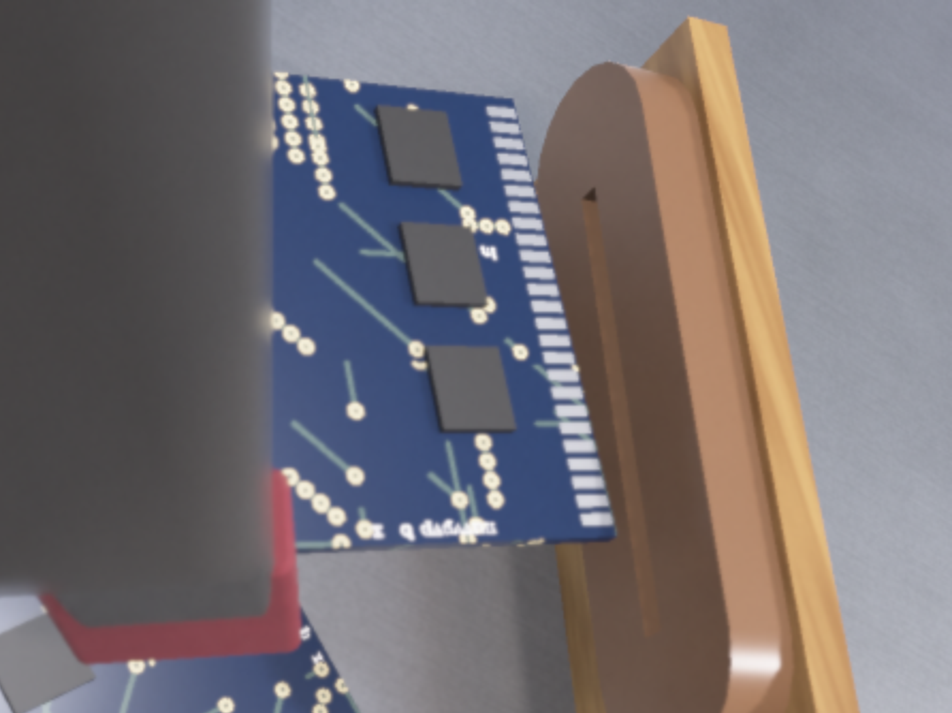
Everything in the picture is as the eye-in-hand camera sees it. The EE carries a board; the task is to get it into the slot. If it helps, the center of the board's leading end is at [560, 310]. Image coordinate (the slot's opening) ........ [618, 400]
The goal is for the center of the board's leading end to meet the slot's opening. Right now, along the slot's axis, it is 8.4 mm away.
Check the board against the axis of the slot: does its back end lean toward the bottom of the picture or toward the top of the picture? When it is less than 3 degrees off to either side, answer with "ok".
Down

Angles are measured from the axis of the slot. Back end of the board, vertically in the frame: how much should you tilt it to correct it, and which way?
6°, up

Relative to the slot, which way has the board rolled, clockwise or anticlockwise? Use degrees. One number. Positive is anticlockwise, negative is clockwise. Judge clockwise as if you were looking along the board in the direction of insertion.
0

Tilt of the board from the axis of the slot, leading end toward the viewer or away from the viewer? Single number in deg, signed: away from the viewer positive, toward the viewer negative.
3

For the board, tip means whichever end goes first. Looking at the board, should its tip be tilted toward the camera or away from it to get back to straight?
toward

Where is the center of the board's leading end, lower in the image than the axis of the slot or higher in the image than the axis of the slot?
Higher

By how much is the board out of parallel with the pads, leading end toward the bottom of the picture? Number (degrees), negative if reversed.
-6
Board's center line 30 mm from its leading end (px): [303, 300]
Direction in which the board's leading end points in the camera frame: [0.90, -0.03, 0.43]
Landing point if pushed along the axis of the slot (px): [626, 321]
